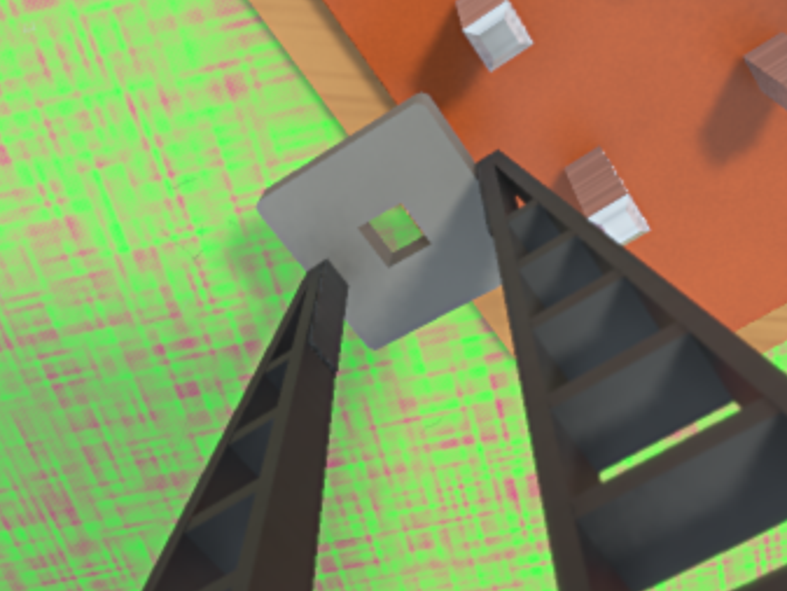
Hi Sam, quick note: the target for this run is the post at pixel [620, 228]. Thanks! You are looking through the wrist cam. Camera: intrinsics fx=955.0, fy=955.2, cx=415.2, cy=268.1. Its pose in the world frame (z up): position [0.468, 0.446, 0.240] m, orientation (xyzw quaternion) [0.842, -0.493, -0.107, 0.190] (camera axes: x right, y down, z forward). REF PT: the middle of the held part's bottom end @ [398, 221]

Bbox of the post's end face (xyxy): [601, 210, 639, 245]
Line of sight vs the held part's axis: 28°
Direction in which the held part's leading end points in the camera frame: [0.11, -0.49, 0.86]
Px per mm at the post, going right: 6.8
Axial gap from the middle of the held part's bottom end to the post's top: 2.2 mm
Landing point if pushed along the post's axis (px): [398, 215]

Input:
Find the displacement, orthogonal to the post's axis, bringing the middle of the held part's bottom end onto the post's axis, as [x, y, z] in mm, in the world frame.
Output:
[14.5, -30.1, 0.0]

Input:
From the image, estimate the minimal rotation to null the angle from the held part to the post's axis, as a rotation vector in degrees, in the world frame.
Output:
[4, 7, 0]

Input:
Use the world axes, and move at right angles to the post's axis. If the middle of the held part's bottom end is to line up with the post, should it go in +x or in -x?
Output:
+x

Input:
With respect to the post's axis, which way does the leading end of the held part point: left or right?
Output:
Right

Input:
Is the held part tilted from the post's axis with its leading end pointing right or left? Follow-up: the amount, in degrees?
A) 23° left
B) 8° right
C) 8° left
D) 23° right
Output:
B

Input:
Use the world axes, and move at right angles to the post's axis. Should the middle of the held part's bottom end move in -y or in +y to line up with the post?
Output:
-y

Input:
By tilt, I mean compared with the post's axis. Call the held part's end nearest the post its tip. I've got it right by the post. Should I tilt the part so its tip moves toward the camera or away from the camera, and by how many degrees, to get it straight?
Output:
Tip away from the camera, 3°

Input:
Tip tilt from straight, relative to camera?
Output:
3° toward the camera.

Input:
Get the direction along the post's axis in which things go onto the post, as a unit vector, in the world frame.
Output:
[0.00, 0.00, -1.00]

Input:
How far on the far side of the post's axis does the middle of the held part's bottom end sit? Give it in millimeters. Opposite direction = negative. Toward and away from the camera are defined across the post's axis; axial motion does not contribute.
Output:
-10.9

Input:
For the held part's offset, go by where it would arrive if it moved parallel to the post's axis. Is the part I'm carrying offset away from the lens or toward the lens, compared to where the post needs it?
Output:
It's offset toward the lens.
